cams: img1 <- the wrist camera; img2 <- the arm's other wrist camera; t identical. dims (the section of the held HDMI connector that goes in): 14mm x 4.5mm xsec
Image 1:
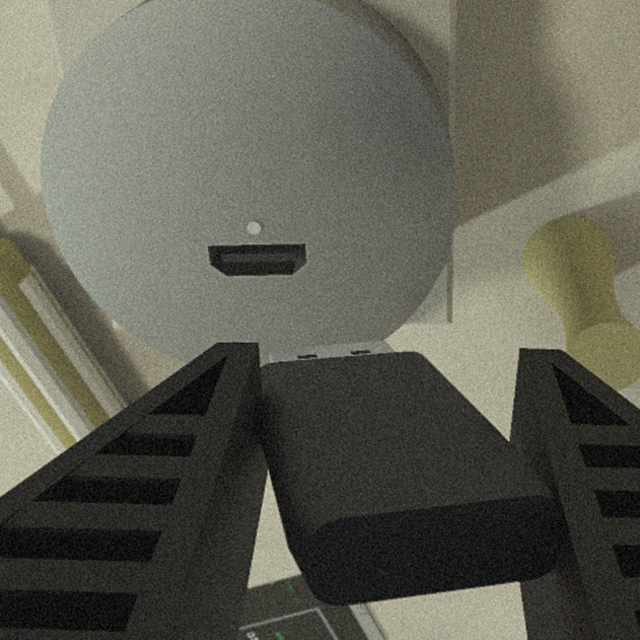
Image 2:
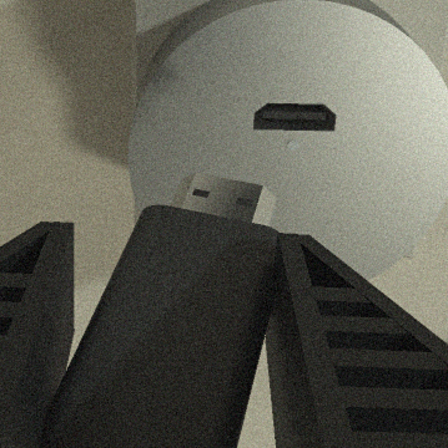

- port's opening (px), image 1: [258, 260]
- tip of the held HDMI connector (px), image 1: [328, 362]
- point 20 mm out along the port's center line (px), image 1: [236, 327]
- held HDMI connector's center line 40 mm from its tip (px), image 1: [418, 515]
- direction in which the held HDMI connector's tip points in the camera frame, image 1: [-0.20, -0.23, 0.95]
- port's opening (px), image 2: [294, 117]
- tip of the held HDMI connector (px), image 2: [229, 189]
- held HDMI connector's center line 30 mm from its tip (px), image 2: [168, 358]
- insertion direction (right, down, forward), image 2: [-0.04, -0.41, 0.91]
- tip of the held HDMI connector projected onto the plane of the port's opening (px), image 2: [223, 116]
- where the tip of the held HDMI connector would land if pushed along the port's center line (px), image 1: [342, 257]

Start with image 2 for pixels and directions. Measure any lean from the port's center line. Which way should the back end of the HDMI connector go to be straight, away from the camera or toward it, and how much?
Toward the camera, 12 degrees.

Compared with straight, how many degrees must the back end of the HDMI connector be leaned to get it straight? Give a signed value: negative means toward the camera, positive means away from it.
-12°

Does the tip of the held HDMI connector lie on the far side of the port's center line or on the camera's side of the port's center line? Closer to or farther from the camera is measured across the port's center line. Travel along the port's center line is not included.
camera's side

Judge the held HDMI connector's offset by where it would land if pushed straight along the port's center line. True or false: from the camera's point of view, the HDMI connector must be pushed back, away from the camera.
True

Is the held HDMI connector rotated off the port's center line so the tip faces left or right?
right

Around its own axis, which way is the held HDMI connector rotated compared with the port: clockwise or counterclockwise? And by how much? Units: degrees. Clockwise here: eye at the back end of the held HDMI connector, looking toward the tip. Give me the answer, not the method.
clockwise, 2 deg

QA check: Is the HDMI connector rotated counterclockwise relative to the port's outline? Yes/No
No

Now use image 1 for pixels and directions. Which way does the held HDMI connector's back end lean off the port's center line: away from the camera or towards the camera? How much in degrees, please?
towards, 19 deg

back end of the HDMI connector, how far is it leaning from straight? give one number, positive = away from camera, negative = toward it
-19°

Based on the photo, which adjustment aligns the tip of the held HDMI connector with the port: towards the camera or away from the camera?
away
